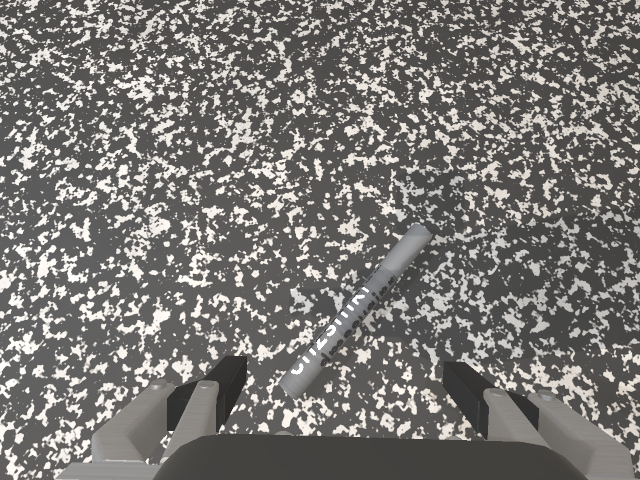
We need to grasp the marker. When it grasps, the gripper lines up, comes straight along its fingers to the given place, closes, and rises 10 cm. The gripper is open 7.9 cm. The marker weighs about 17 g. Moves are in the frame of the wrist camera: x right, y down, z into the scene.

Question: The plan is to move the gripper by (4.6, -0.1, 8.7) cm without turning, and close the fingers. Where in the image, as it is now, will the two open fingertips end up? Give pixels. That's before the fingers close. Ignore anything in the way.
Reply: (345, 318) and (467, 321)

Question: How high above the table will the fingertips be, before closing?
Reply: 1.1 cm

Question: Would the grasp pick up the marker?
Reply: No

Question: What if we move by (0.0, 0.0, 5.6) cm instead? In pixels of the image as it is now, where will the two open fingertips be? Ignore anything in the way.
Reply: (267, 332) and (408, 335)

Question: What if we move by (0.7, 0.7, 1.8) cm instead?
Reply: (271, 368) and (445, 373)
